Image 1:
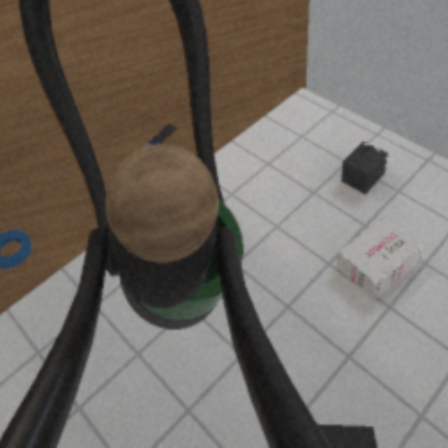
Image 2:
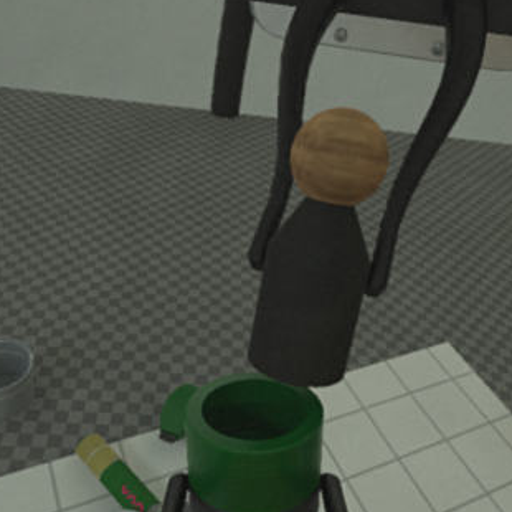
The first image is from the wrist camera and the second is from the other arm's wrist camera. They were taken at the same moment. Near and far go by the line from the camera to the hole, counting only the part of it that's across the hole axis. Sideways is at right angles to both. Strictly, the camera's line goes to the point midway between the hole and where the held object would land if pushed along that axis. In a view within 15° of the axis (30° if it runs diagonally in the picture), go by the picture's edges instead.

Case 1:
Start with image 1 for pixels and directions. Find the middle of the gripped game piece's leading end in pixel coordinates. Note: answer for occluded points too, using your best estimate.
(162, 257)

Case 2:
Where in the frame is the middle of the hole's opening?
(186, 239)

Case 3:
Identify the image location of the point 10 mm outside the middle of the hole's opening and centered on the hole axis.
(193, 223)

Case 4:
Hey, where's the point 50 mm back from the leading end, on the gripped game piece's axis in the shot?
(161, 192)

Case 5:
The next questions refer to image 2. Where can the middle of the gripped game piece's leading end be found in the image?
(295, 365)

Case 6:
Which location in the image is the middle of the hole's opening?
(254, 407)

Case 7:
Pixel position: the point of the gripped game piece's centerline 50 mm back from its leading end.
(344, 131)

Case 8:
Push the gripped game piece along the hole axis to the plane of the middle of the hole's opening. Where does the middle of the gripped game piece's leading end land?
(294, 393)

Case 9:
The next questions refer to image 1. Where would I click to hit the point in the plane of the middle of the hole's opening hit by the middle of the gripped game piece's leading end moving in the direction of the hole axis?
(157, 268)

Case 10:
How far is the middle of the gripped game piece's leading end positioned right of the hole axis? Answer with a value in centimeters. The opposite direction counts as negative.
-0.36

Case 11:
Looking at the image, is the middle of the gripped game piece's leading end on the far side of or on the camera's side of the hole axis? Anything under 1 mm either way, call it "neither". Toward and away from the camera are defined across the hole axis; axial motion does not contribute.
camera's side

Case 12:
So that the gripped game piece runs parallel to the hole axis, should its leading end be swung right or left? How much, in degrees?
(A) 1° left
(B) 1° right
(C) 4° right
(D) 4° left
D

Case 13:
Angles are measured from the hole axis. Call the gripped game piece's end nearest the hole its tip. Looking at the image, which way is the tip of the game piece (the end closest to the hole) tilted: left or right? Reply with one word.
right

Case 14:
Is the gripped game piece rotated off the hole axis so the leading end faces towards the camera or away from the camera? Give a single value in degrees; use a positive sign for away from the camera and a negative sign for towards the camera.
11

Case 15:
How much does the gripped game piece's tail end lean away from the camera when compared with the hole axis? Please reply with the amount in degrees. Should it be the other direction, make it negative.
-11

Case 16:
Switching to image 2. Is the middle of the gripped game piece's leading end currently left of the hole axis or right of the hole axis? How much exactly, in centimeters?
right, 0.87 cm

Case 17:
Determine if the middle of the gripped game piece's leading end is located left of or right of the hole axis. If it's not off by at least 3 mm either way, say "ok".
right

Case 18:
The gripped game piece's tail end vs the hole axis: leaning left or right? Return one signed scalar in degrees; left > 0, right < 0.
-10

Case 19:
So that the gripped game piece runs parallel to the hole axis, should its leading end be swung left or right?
right
